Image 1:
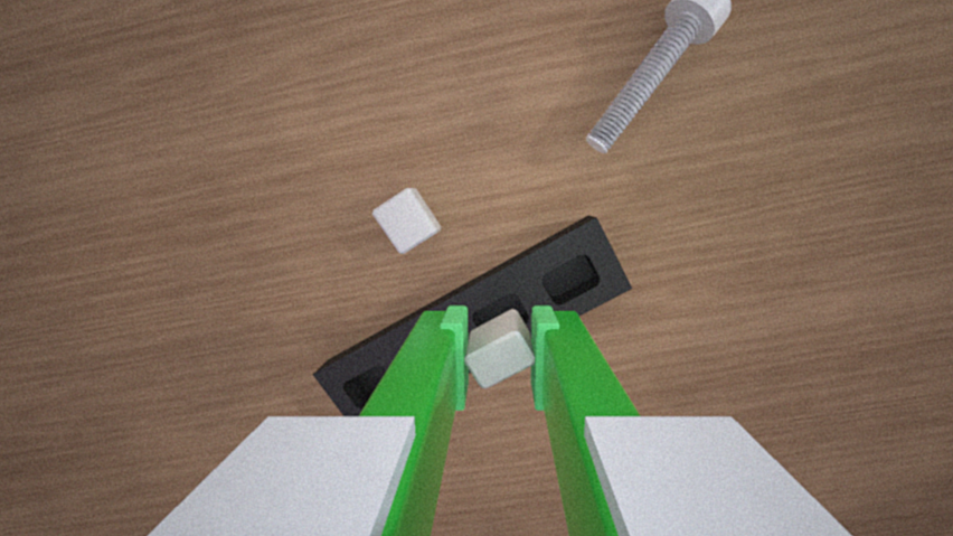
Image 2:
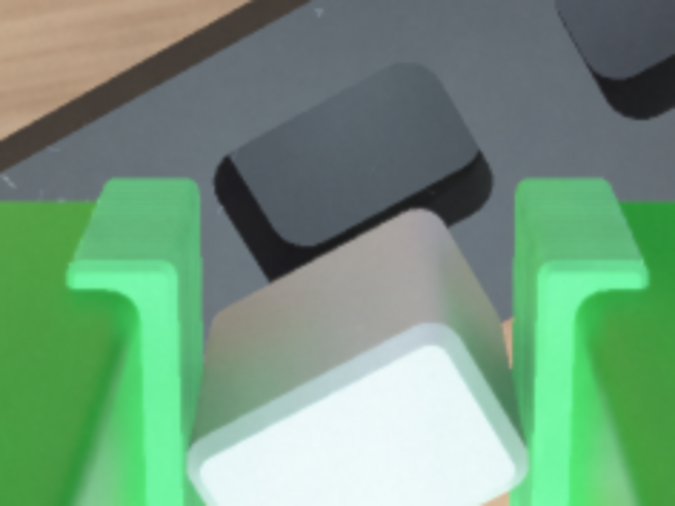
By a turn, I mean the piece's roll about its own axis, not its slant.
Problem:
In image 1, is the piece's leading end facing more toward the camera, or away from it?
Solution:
away
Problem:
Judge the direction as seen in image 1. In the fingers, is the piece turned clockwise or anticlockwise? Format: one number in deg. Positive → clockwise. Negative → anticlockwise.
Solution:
-30
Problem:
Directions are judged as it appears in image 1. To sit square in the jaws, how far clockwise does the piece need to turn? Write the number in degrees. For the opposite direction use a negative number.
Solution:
30
